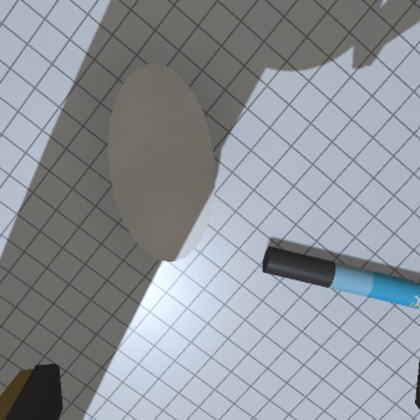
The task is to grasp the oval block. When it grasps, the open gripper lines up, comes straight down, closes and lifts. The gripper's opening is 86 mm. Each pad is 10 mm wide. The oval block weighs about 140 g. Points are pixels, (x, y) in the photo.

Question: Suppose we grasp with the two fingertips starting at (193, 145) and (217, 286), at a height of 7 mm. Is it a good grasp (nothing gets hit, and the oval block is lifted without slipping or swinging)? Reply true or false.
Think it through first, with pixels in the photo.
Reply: Way in: a finger hits the oval block at (202, 139).
Answer: false
